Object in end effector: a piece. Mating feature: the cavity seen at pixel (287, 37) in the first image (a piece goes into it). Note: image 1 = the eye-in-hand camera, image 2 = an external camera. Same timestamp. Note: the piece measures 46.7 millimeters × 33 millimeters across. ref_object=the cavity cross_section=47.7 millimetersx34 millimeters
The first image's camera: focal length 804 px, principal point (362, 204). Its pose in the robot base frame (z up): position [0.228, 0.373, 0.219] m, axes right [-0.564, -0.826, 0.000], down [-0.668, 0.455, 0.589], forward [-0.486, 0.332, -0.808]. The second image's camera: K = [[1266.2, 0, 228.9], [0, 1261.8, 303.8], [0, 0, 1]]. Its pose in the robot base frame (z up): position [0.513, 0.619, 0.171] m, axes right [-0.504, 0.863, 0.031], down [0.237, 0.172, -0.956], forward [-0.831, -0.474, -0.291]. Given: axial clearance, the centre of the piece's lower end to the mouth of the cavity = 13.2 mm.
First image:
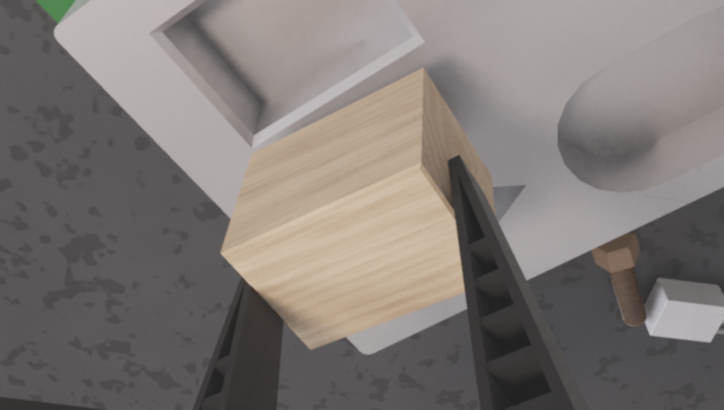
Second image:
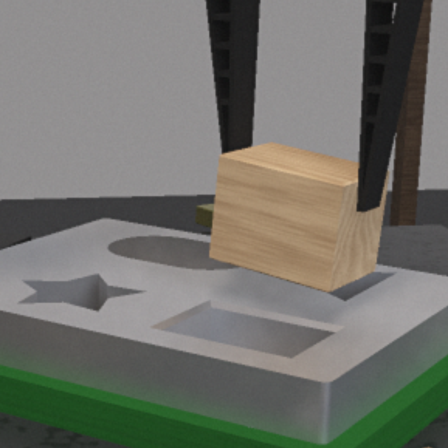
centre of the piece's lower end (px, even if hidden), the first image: (371, 163)
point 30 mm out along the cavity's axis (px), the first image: (276, 100)
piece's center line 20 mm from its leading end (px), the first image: (365, 216)
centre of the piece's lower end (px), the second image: (292, 265)
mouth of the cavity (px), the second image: (247, 327)
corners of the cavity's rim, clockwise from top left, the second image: (156, 327), (211, 302), (337, 327), (288, 355)
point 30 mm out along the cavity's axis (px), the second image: (251, 236)
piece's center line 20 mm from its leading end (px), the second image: (299, 209)
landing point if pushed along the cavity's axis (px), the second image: (290, 302)
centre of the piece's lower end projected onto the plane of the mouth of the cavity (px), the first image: (370, 134)

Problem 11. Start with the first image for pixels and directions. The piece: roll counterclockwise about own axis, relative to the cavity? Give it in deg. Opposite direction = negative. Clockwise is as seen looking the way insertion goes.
-3

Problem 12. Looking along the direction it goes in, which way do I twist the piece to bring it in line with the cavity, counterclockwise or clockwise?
Twist it 3° counterclockwise.

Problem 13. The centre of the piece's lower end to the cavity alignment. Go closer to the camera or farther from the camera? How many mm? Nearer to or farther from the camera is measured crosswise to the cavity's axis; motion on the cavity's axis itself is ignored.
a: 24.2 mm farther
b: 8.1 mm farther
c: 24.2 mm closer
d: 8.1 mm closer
c

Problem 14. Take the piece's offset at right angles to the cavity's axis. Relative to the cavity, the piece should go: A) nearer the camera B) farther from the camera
A

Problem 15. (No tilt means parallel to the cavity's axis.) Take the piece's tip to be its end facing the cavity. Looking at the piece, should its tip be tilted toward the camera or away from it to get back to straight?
away

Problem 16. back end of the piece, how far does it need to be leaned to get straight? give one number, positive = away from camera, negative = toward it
-3°

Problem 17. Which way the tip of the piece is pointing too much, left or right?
It points too much to the right.

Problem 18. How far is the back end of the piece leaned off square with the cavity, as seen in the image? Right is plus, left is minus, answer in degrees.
-4°

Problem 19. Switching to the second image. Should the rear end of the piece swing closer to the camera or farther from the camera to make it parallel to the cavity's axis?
farther

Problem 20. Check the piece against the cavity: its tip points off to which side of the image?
Left

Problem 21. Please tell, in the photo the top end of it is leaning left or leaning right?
right
